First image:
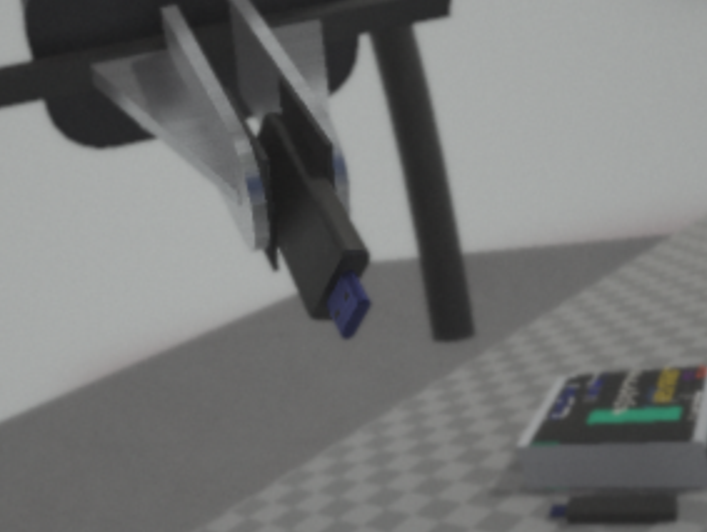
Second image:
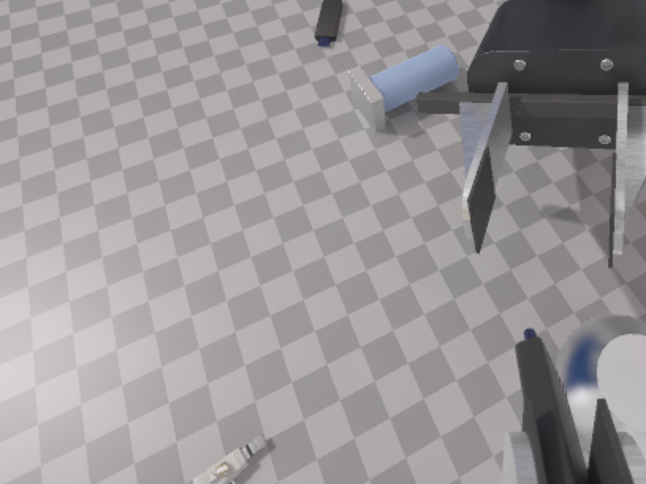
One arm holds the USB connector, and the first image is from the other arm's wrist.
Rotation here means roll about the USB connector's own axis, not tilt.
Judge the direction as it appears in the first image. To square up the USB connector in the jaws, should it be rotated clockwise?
no

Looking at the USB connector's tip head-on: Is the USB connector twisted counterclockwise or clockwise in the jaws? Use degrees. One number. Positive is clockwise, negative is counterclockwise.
24

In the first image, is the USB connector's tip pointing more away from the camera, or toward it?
toward
